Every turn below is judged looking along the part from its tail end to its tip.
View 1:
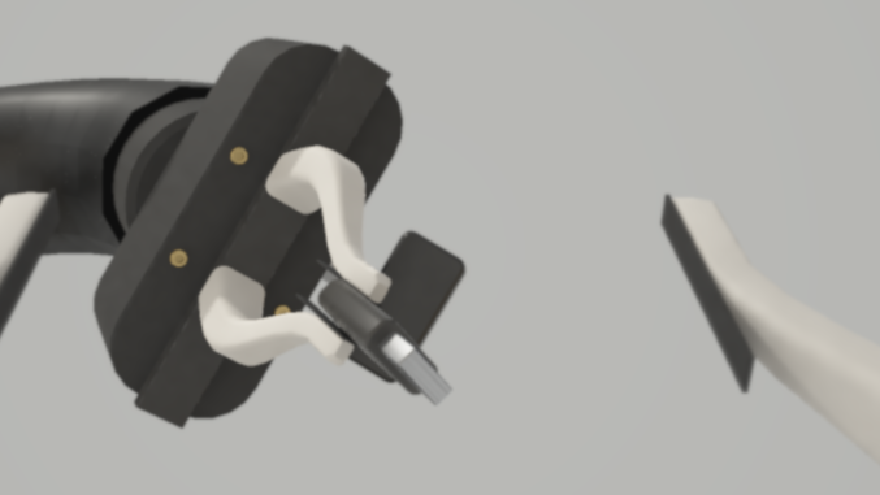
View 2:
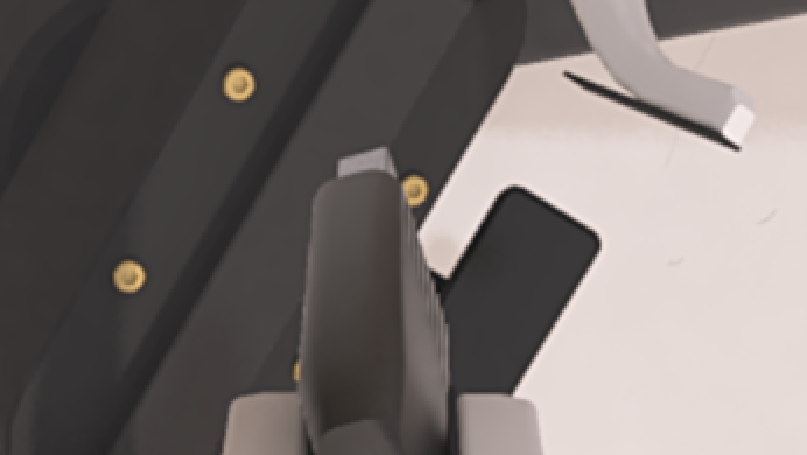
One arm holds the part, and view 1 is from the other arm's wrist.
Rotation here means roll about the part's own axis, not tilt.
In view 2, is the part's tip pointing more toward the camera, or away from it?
away

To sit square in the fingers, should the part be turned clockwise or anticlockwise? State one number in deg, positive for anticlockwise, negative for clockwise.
-17

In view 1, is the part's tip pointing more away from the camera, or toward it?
toward
